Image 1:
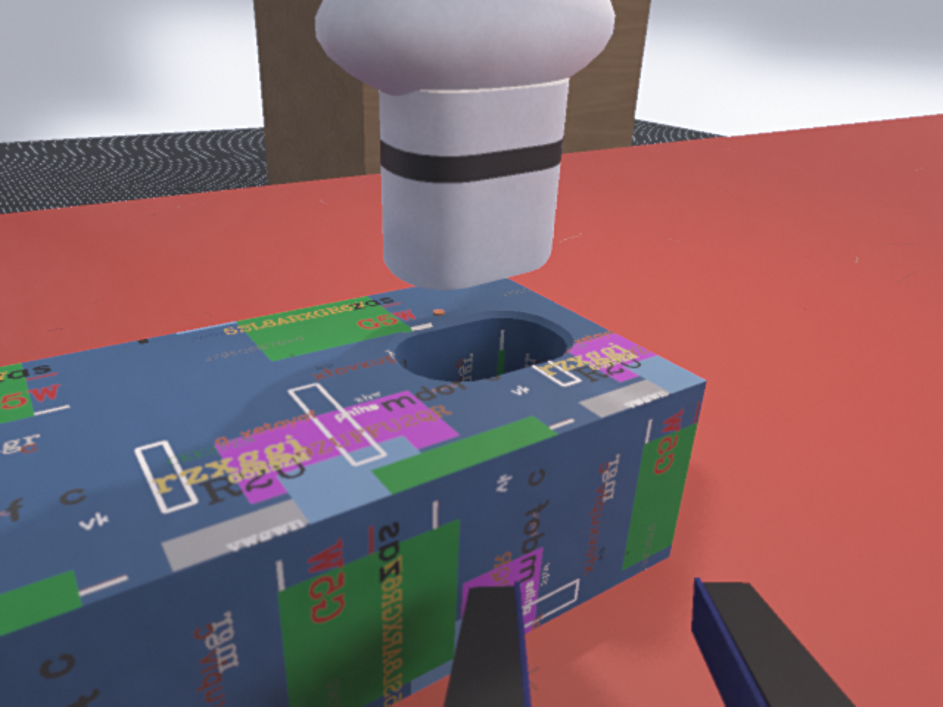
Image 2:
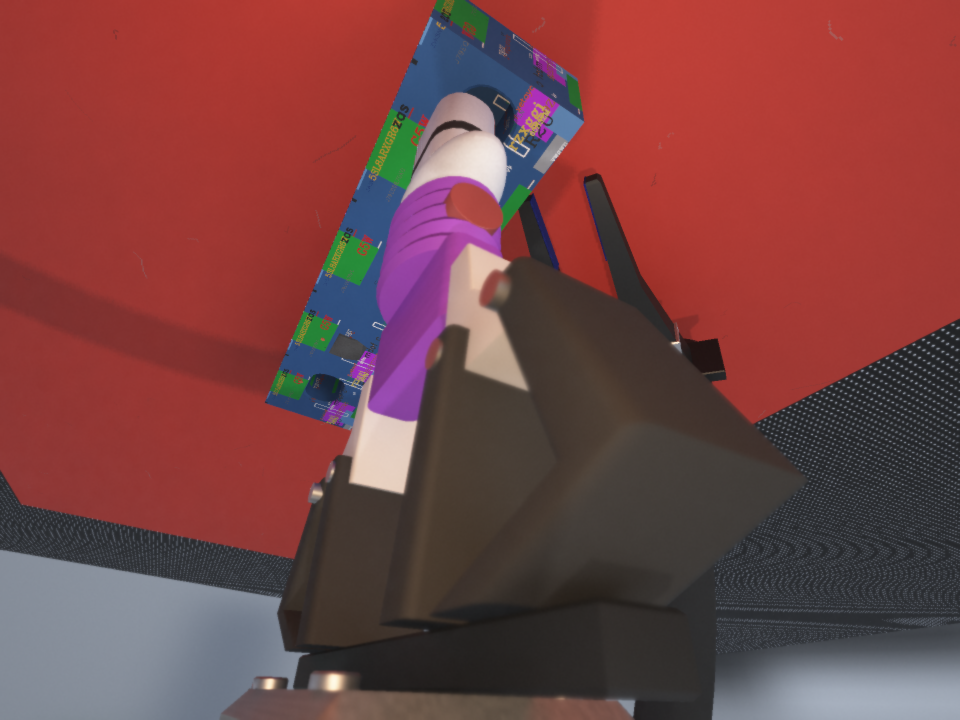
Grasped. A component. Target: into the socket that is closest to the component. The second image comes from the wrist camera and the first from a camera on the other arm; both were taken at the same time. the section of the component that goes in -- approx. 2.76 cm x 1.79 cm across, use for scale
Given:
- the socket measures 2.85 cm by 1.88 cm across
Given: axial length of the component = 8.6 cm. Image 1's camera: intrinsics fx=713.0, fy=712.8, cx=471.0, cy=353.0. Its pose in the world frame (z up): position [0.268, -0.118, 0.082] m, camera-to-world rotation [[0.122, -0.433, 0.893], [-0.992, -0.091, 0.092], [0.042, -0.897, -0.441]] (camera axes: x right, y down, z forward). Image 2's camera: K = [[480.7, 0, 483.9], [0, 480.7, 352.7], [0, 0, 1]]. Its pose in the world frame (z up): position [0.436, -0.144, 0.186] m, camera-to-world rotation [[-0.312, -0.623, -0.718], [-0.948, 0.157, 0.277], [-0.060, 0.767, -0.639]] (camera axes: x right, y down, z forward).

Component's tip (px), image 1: (468, 259)
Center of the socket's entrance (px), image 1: (482, 342)
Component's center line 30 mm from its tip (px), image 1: (476, 58)
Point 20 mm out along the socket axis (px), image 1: (489, 219)
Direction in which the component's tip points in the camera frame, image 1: [-0.04, 0.86, 0.51]
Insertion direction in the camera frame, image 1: [-0.04, 0.90, 0.44]
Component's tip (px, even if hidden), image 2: (455, 136)
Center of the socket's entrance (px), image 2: (475, 133)
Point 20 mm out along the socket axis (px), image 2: (470, 165)
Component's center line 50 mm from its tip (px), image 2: (441, 250)
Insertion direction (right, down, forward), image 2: [0.06, -0.77, 0.64]
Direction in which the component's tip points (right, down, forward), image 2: [0.03, -0.81, 0.58]
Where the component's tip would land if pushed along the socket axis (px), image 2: (458, 118)
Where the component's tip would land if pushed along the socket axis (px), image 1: (465, 325)
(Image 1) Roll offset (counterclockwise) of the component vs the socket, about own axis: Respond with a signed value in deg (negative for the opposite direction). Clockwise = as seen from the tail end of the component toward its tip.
0
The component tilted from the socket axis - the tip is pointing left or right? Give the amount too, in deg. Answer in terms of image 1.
0 degrees
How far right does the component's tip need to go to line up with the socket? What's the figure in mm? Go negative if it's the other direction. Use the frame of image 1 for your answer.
2.9
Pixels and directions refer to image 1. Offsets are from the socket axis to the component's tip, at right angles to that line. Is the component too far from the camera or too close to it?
Too far from the camera, by 6.4 mm.
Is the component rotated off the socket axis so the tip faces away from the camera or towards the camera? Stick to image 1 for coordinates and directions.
Away
